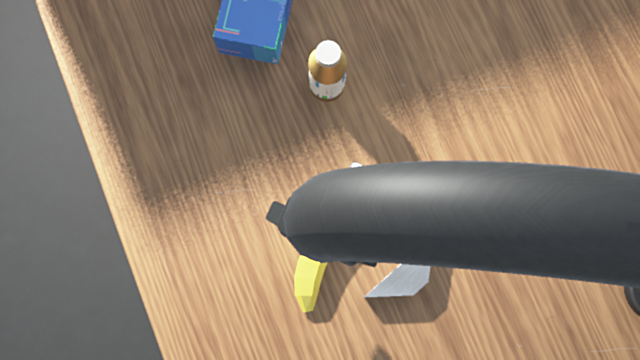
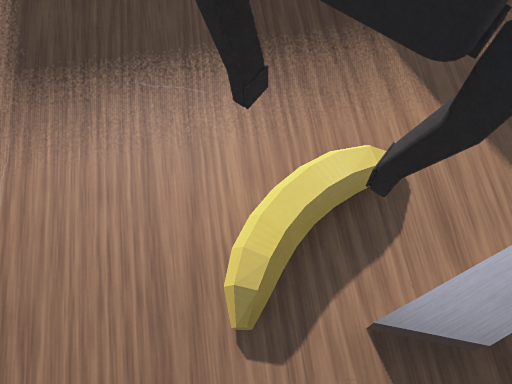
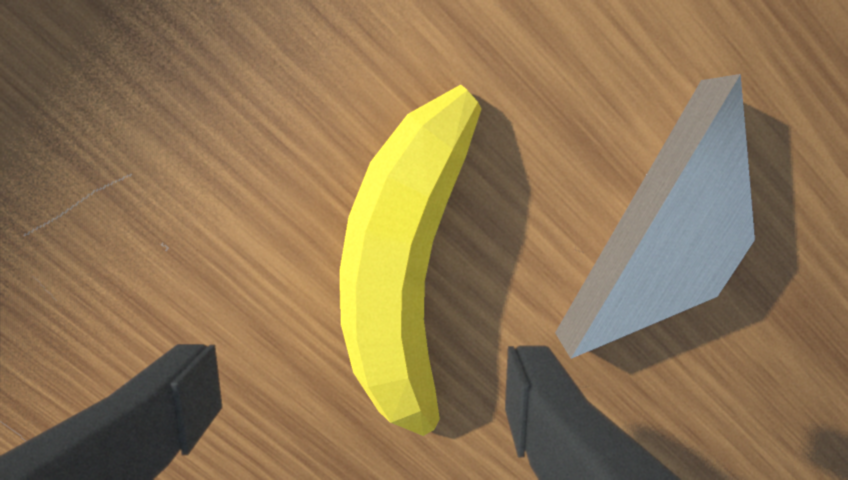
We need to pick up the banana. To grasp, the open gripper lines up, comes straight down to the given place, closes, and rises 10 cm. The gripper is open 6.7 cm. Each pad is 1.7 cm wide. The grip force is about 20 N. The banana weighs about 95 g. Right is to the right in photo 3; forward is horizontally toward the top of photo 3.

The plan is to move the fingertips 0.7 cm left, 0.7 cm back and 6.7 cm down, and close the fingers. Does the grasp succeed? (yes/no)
no

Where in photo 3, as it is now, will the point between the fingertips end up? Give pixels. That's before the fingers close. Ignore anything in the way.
(368, 299)

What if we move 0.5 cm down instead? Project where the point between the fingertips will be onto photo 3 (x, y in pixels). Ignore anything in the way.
(364, 366)

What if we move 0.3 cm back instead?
(362, 387)

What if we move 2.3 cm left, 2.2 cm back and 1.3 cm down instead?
(288, 425)

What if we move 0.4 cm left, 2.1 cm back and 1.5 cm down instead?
(358, 416)

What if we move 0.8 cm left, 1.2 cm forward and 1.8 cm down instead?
(338, 301)

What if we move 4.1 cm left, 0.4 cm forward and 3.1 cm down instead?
(237, 310)

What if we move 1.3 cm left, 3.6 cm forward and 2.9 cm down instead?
(327, 204)

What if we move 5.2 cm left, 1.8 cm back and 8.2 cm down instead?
(265, 312)
